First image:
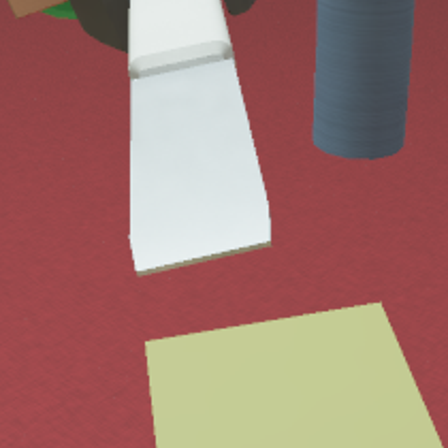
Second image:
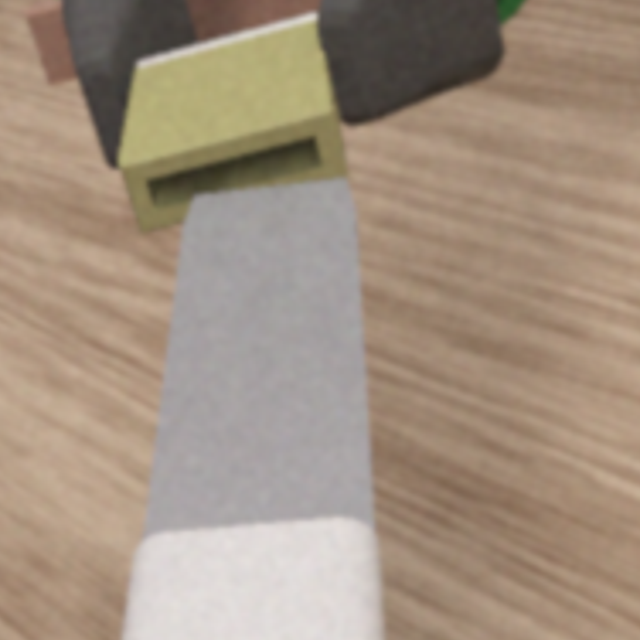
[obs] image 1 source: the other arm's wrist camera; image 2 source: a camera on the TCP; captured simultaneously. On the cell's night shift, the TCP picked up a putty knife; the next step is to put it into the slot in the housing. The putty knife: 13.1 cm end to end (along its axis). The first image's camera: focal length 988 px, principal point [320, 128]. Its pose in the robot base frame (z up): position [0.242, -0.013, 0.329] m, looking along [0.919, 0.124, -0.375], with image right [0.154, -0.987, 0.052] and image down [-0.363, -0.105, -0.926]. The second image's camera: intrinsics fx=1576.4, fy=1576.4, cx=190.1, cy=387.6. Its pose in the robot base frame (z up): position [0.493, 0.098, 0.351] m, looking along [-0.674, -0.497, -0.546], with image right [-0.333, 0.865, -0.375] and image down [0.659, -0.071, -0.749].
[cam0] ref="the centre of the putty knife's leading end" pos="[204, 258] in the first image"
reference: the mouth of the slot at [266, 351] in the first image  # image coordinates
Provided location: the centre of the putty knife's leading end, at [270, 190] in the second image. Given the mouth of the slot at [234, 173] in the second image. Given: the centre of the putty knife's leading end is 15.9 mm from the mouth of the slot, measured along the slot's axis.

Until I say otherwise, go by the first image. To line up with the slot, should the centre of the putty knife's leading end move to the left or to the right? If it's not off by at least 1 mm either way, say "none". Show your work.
Tip at [204, 258], slot at [266, 351]
Gap along the axis ≈ 15.9 mm
Pushed straight in, it lands at [221, 340]
Its miss has a component of 41.9 px to the left
Scale that way ≈ 8.56 px/mm
Offset = 41.9 / 8.56 = 4.9 mm
Answer: Right
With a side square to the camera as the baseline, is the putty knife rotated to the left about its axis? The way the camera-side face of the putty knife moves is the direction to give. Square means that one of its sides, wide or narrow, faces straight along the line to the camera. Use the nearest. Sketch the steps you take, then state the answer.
Across its tip, its midline runs from [137, 274] to [270, 243]
Square to the camera, that would run from [135, 267] to [271, 249]
So it's rolled about 7° to the left
Answer: Yes
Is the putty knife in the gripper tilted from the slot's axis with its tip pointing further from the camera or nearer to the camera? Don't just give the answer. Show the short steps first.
Tip at [204, 258]
50 mm back along its center line: [186, 104]
If it were straight, that would be at [168, 85]
The difference has a component of 21.5 px further from the camera
At about 5.09 px/mm, that's 21.5 / 5.09 = 4.2 mm
Its tail end leans asin(4.2 / 50) = 5° that way, so its tip points nearer to the camera
Answer: Nearer
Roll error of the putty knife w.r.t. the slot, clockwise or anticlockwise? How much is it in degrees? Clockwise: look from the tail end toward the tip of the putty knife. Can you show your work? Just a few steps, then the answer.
Across its tip, its midline runs from [137, 274] to [270, 243]
Matched to the slot, that would run from [135, 267] to [271, 250]
So it's rolled about 7° clockwise
Answer: Clockwise, 7°
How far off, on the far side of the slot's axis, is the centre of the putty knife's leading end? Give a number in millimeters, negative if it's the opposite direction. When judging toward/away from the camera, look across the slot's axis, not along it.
-3.5
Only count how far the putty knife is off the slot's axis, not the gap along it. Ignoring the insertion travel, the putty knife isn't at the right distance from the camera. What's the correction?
Move it farther from the camera.
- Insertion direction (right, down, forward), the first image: [0.22, 0.49, -0.85]
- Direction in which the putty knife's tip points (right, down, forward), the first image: [0.17, 0.42, -0.89]
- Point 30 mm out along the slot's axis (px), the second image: [233, 274]
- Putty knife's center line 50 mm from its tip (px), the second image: [261, 445]
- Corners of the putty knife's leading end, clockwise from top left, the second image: [194, 195], [346, 178], [346, 184], [196, 202]
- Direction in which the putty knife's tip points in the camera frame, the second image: [0.06, -0.57, 0.82]
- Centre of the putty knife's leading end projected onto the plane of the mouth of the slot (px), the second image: [268, 142]
